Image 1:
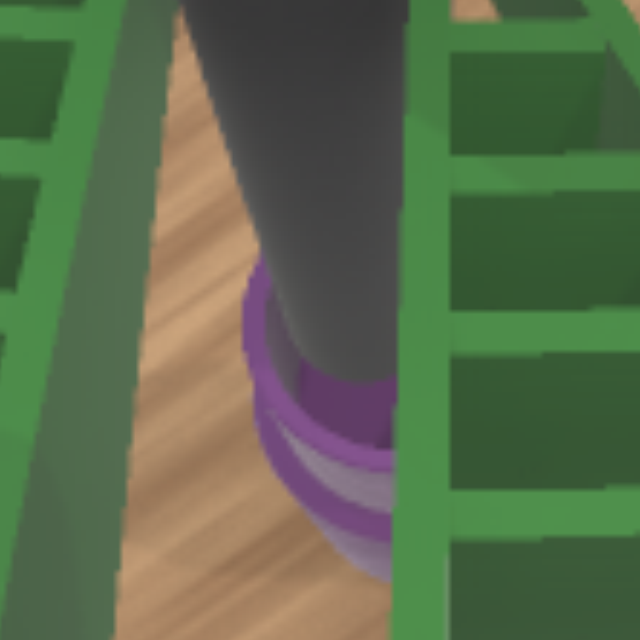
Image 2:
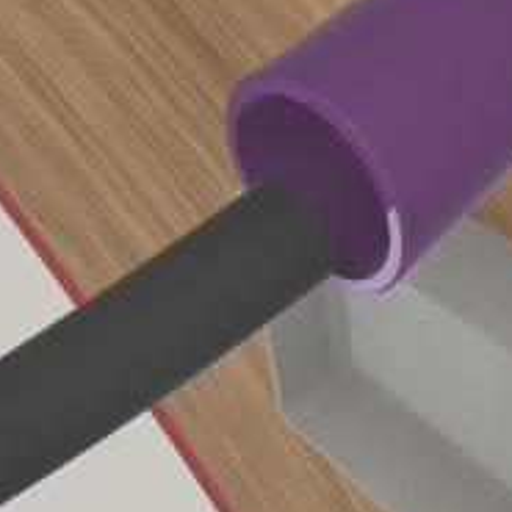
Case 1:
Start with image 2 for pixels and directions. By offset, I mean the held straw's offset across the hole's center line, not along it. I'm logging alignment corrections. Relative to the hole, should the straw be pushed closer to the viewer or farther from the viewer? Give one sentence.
It should be pushed closer to the viewer.
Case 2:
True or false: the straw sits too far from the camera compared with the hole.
True
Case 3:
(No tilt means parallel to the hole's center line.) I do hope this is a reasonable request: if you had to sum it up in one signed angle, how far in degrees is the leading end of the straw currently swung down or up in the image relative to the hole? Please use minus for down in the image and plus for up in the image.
-2°
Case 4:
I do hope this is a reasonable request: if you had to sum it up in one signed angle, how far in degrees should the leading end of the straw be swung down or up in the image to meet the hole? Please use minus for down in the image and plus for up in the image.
+2°
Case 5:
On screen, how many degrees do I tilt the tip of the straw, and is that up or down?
2°, up
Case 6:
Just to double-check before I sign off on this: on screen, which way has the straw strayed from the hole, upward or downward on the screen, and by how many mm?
Downward, 2.0 mm
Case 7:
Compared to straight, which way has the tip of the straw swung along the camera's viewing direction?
Toward the camera
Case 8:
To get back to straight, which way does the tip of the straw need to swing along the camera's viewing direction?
Away from the camera
